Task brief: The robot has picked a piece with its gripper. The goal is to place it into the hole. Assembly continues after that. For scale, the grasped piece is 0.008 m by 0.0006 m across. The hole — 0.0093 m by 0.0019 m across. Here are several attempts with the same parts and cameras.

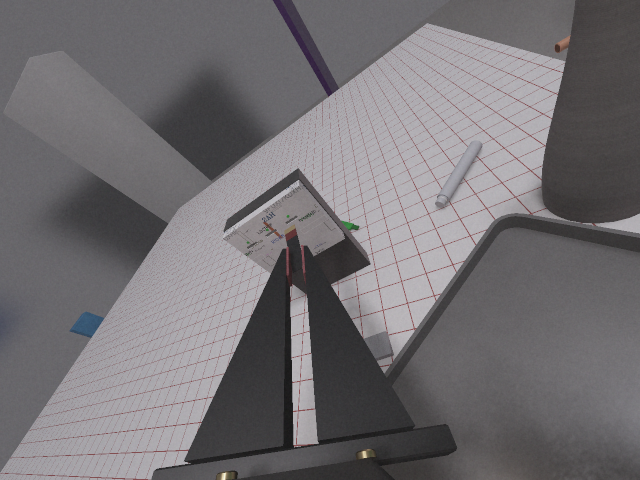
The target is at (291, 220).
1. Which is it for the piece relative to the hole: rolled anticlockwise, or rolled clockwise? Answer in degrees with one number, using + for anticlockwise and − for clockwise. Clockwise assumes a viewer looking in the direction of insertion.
-3

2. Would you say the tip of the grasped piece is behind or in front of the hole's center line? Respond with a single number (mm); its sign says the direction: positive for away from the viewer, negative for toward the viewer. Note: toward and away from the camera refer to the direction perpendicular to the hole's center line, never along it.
-2.2

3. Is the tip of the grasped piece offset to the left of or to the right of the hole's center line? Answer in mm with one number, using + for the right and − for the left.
-1.6

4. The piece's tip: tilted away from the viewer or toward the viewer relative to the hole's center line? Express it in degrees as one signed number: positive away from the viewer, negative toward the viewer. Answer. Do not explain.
-2

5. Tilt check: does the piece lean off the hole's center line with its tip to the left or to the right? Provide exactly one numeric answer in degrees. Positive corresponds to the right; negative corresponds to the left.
-8
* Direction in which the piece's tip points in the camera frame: [-0.24, -0.67, 0.70]

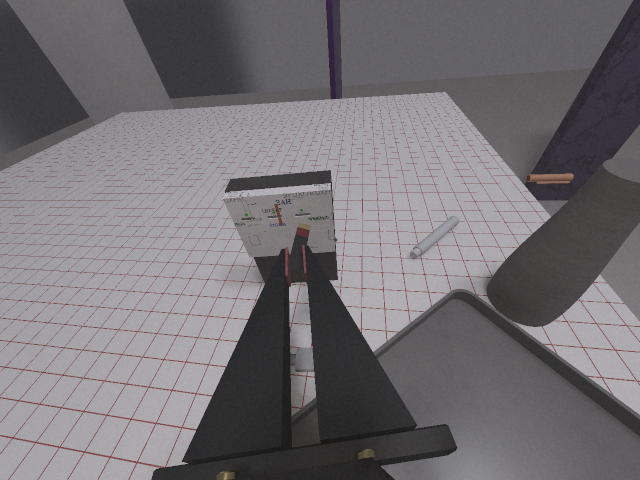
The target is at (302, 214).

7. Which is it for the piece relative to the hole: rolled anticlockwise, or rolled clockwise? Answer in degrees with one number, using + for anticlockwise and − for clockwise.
-19

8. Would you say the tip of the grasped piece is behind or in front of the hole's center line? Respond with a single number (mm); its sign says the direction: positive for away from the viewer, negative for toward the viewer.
-0.4

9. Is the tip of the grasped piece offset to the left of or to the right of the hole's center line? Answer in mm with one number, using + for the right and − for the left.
+1.7

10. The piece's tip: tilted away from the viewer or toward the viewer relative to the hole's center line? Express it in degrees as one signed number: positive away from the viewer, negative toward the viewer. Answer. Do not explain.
-6

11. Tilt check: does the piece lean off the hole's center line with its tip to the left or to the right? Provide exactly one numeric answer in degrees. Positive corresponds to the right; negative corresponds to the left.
+7
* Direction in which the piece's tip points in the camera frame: [0.13, -0.76, 0.63]

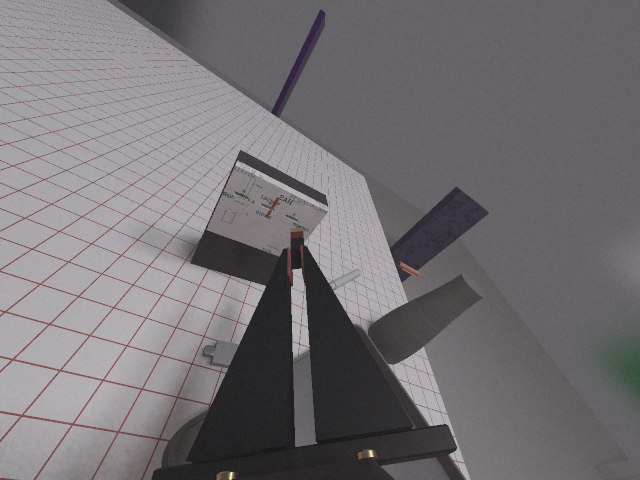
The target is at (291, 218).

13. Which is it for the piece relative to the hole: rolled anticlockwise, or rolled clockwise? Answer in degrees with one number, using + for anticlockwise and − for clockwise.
+36

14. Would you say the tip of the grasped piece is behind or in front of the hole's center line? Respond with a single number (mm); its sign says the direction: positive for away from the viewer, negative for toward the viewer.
-5.4

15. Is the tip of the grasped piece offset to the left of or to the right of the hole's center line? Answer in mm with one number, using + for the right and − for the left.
+3.2

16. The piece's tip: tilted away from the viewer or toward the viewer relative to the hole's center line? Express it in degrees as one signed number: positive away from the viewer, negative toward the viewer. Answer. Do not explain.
0

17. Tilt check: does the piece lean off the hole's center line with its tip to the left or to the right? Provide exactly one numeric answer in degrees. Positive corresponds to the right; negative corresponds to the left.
0
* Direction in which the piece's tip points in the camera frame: [-0.10, -0.66, 0.75]

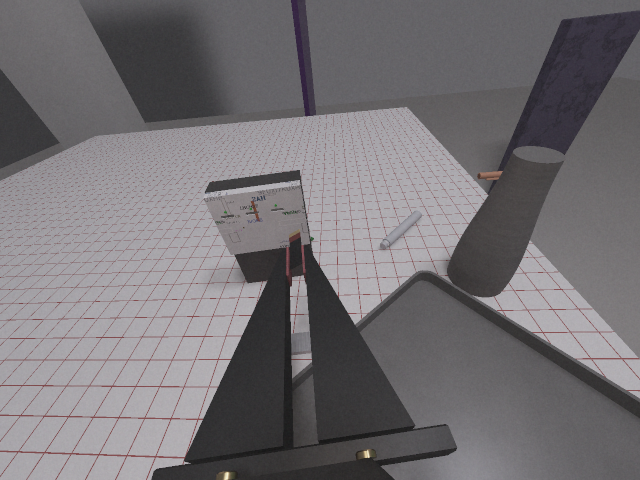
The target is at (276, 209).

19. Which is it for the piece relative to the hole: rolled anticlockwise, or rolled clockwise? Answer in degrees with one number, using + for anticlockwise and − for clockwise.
+23

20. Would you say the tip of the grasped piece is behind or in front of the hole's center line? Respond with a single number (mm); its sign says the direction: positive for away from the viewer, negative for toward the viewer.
-2.6

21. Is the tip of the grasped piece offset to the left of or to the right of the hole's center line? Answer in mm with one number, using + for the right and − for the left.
+12.1

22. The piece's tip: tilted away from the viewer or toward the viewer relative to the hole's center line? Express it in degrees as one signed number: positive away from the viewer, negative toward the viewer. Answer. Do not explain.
+8

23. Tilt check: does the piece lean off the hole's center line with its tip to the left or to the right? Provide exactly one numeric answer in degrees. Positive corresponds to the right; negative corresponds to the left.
0
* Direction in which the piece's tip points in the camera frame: [-0.12, -0.54, 0.83]

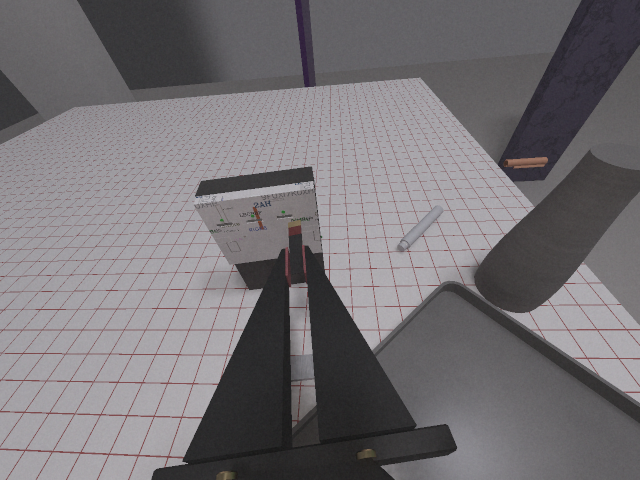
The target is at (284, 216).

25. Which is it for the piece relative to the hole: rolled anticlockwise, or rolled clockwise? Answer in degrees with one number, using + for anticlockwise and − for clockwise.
+9

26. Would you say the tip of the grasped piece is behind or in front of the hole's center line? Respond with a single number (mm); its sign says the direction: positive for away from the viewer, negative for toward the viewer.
+3.6

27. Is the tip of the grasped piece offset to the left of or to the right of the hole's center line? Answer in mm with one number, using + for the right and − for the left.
+5.8

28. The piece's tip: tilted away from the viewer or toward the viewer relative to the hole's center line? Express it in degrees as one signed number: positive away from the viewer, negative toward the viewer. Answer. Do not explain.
-11

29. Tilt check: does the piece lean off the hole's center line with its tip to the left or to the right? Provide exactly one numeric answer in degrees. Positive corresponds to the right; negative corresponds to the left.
-1
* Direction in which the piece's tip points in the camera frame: [-0.11, -0.85, 0.52]

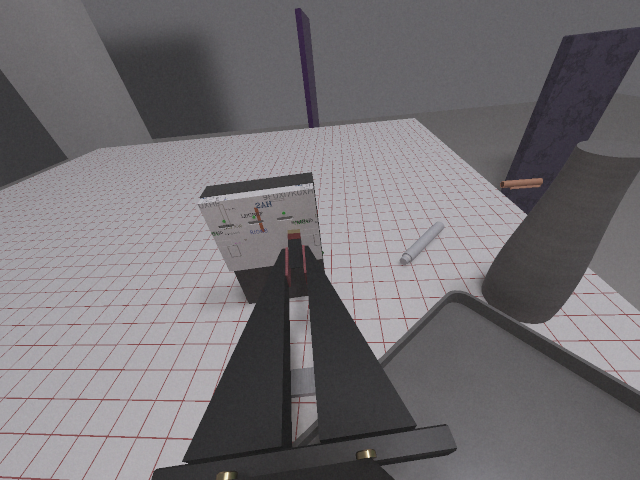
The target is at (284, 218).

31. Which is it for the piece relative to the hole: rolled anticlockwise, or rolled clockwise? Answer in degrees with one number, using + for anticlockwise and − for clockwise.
-6

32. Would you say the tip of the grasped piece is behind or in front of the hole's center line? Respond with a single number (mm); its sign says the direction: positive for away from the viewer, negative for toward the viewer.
+8.3

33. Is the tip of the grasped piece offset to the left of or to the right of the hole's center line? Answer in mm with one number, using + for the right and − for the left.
+5.5

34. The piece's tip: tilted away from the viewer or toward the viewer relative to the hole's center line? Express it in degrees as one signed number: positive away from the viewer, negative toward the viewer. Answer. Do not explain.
0

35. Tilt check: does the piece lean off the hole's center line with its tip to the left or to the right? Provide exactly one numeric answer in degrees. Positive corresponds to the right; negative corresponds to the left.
-2
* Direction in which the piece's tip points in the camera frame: [-0.14, -0.61, 0.78]

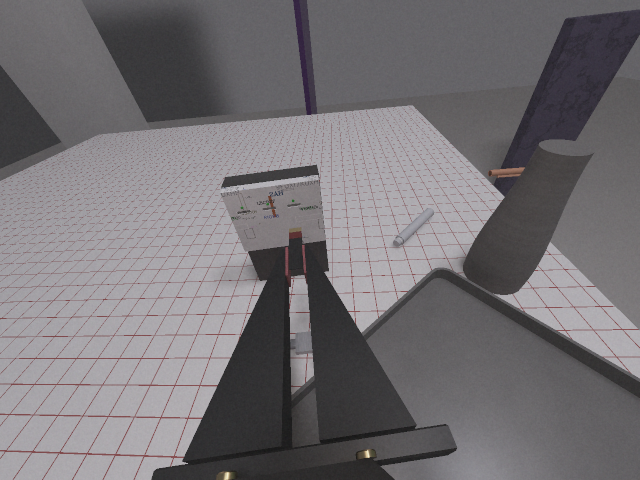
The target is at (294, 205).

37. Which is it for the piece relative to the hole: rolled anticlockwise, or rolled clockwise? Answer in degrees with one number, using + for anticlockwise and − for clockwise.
0

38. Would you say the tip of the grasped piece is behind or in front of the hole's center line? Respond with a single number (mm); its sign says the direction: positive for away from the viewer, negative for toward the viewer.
0.0

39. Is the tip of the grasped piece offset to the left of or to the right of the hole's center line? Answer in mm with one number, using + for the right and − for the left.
0.0

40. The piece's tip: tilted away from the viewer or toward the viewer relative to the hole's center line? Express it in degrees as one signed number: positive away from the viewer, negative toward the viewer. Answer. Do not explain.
0

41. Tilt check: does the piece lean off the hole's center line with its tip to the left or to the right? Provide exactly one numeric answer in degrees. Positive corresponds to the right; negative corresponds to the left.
0
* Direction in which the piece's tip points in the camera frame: [-0.10, -0.66, 0.75]

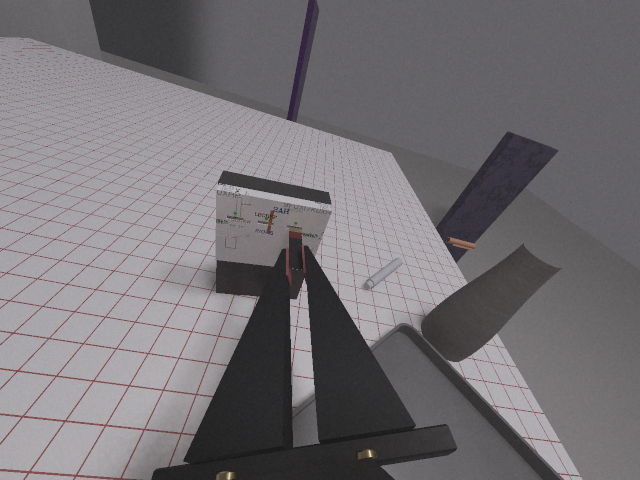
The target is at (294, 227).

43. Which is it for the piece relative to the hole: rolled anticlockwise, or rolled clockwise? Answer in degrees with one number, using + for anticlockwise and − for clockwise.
0

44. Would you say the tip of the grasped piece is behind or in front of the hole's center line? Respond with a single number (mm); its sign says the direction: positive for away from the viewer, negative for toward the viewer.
-0.2

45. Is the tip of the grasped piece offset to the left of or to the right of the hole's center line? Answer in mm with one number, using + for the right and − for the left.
+0.4

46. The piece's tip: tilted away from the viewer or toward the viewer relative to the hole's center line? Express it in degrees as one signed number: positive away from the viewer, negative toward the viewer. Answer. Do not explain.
0

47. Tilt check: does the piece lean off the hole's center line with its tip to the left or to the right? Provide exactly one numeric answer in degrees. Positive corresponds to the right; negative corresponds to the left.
0
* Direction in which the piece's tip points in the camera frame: [-0.10, -0.66, 0.75]
